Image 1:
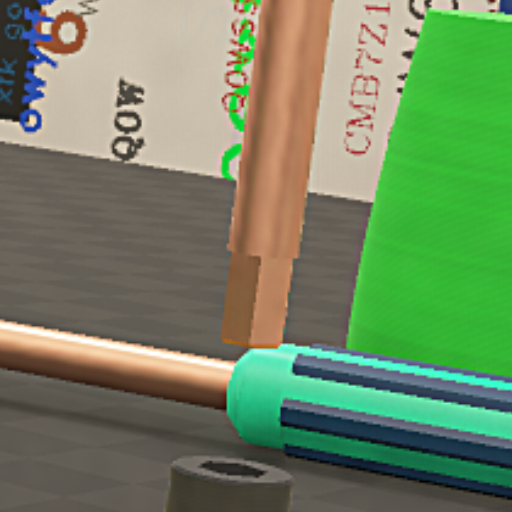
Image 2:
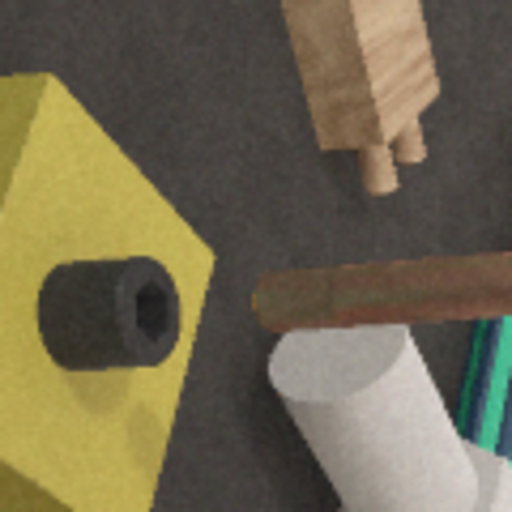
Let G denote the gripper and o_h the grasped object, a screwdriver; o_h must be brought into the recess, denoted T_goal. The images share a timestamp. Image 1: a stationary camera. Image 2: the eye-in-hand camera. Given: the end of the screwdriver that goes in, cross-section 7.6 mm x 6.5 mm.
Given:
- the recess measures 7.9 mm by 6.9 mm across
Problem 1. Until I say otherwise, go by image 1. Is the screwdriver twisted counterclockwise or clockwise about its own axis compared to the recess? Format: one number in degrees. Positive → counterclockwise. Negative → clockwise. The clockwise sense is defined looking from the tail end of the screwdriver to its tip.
14

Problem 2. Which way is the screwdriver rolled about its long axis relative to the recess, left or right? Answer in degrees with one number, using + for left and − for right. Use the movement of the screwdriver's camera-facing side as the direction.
-14
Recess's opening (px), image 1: [232, 469]
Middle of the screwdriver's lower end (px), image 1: [250, 343]
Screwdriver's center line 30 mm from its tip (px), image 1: [287, 68]
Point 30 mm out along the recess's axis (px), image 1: [270, 199]
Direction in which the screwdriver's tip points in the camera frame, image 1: [-0.09, 0.97, 0.21]
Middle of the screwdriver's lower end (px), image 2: [265, 302]
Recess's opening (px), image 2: [152, 310]
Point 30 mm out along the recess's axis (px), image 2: [394, 293]
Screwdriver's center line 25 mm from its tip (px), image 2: [468, 287]
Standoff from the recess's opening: 14.1 mm
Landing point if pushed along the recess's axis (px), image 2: [153, 311]
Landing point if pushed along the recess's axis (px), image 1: [233, 469]
